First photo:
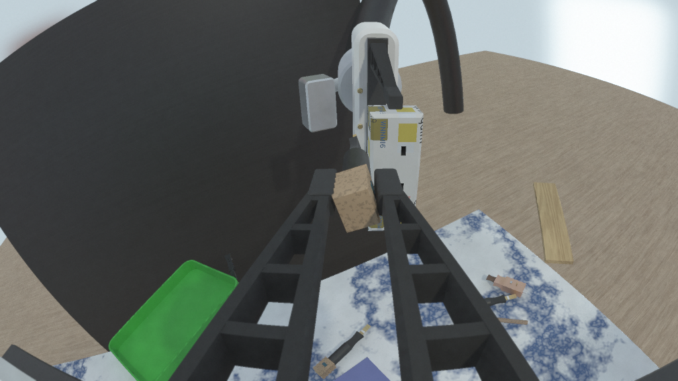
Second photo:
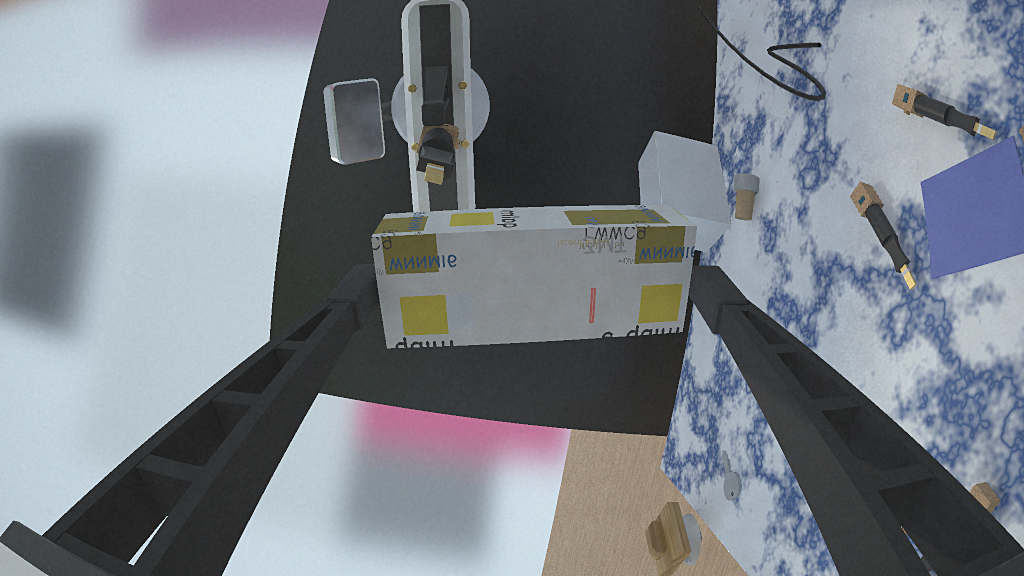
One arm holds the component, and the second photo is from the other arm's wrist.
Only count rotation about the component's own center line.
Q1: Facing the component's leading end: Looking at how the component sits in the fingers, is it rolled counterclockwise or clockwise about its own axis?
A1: clockwise
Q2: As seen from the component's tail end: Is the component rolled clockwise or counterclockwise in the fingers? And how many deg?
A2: counterclockwise, 18 degrees
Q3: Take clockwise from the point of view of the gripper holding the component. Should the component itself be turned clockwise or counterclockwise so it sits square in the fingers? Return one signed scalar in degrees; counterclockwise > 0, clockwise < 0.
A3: -18
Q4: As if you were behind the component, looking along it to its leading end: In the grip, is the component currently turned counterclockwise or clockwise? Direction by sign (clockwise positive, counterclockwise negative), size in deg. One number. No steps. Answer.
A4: -18
